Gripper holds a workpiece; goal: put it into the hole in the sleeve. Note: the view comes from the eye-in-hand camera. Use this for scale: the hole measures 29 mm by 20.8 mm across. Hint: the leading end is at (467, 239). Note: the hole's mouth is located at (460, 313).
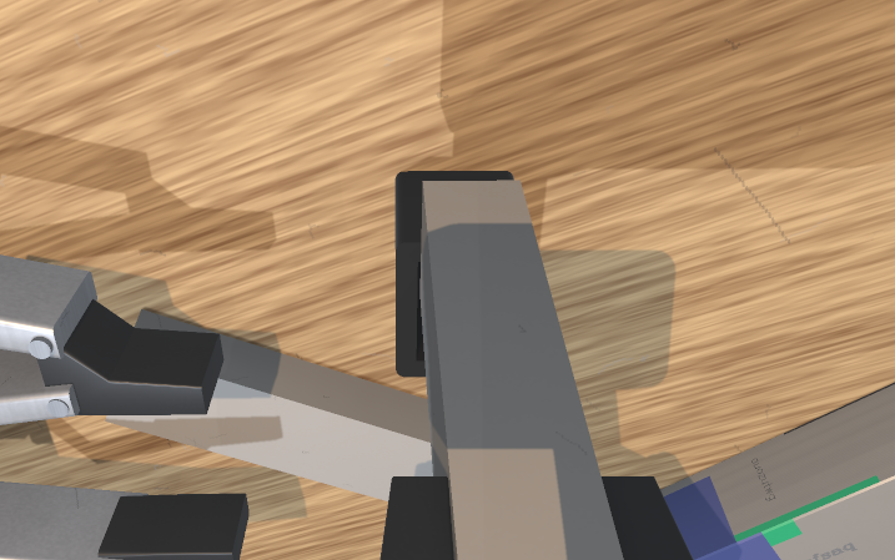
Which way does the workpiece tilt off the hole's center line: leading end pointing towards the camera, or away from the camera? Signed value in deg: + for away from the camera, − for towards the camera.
-2
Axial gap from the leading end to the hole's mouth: 0.99 cm

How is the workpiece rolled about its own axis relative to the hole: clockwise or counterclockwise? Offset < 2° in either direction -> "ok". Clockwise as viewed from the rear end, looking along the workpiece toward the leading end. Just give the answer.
ok
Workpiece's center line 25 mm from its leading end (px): (478, 308)

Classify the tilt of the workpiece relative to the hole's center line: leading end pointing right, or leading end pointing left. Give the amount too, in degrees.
1° left

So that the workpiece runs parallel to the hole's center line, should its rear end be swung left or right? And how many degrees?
1° left
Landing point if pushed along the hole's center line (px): (464, 217)
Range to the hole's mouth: 21.3 cm
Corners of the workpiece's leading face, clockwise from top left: (422, 181), (520, 180), (508, 293), (419, 294)

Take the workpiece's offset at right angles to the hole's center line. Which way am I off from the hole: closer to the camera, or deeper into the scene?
Closer to the camera.

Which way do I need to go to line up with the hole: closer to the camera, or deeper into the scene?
Deeper into the scene.
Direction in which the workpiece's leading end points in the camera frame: [-0.02, -0.64, 0.77]
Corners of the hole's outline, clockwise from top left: (417, 261), (507, 261), (499, 360), (416, 361)
